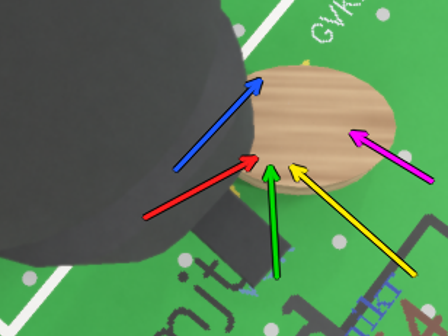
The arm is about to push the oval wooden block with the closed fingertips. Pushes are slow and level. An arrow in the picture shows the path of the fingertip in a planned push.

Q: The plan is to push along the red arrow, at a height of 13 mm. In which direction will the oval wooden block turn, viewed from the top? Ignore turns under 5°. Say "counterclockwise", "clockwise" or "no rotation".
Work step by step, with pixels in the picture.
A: The push goes from (145, 217) to (255, 158).
In the picture, it goes mostly right.
The center of mass is at (300, 133).
The push's line passes through the center of mass.
Pushing right, through the center of mass, slides it with almost no turn.
Answer: no rotation
